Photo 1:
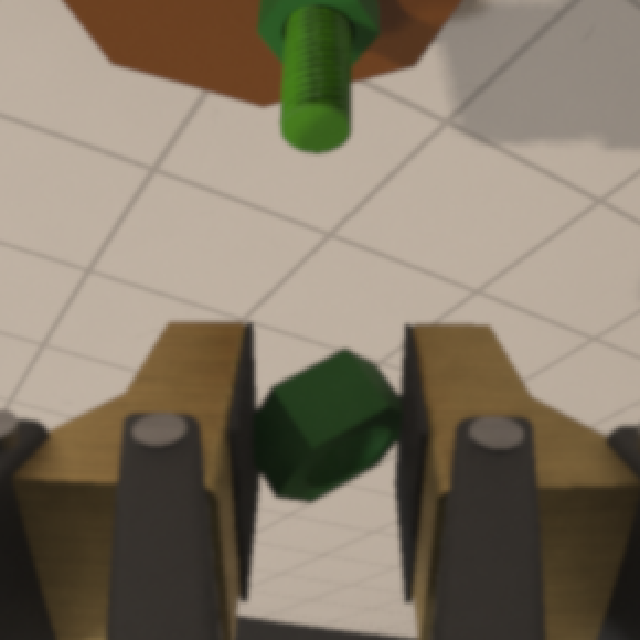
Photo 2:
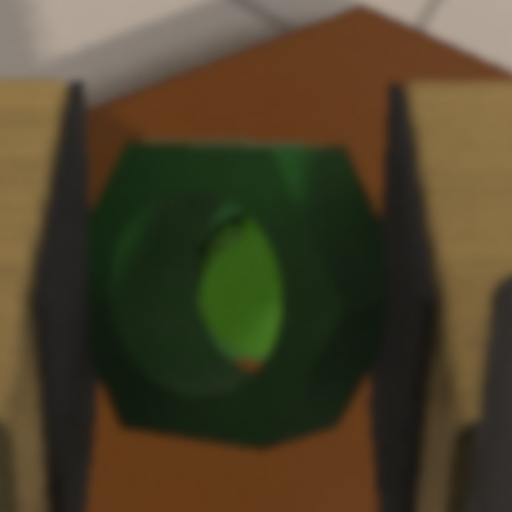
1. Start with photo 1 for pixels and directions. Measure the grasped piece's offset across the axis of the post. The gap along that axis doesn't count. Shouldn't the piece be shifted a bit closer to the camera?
Yes
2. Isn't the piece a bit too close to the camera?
No
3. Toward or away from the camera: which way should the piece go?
Toward the camera
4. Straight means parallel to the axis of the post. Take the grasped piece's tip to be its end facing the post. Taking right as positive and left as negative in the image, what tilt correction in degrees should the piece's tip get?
32°
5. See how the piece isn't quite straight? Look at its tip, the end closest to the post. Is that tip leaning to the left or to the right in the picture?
Left
